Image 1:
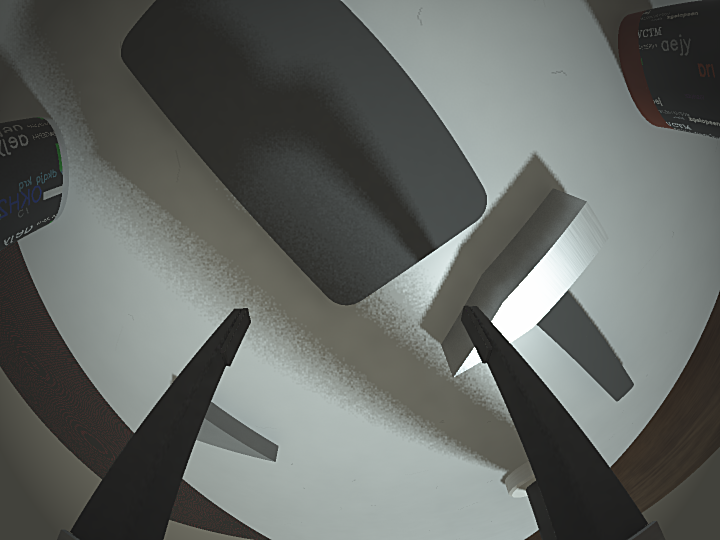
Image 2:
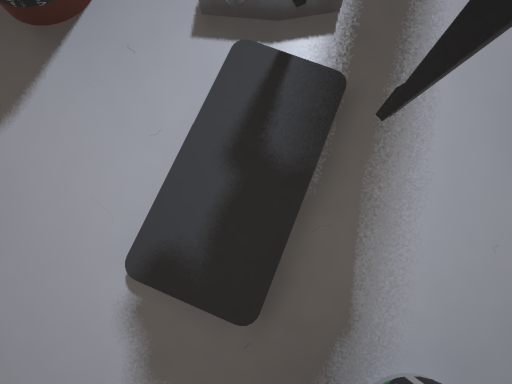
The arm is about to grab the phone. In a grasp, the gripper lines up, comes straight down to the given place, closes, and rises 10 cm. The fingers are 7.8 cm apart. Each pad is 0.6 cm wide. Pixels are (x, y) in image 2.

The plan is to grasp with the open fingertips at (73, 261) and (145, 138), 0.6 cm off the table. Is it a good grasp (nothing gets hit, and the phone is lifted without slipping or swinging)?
No
